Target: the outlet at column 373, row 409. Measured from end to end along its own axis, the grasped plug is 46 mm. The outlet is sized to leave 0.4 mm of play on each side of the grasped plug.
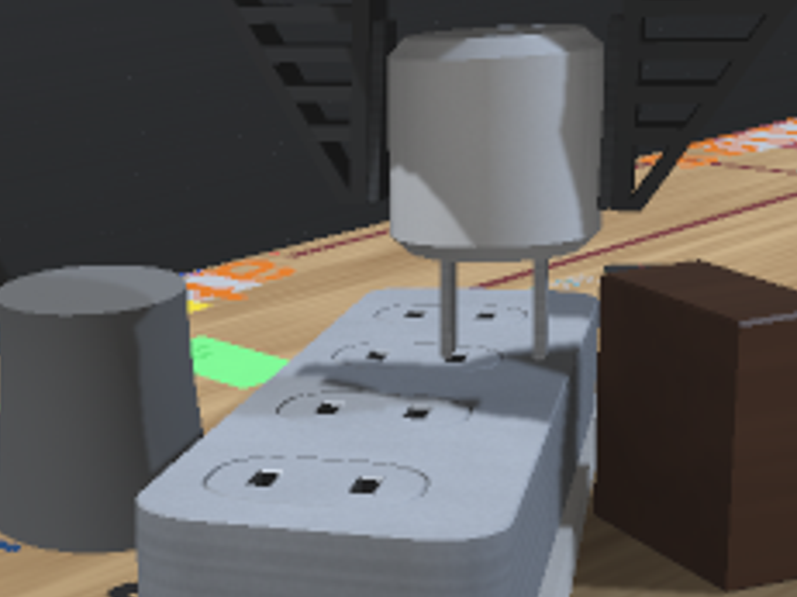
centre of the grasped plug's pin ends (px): (494, 354)
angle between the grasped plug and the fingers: 3°
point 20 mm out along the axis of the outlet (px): (373, 274)

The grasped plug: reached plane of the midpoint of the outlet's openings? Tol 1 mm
no
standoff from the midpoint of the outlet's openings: 7.4 mm
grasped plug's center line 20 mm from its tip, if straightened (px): (497, 217)
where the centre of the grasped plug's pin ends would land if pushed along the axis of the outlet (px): (493, 404)

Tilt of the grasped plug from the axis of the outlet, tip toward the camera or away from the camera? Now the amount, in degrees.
2° away

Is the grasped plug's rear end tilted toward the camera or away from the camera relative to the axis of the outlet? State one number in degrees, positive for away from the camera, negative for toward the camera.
-2

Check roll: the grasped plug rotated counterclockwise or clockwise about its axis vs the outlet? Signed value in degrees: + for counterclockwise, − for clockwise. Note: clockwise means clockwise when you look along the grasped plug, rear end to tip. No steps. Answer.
0

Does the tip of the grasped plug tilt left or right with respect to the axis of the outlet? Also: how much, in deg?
1° right

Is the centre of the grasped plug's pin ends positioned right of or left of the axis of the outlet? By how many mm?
16.8 mm right

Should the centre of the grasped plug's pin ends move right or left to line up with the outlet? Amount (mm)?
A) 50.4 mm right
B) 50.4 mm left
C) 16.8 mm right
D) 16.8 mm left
D
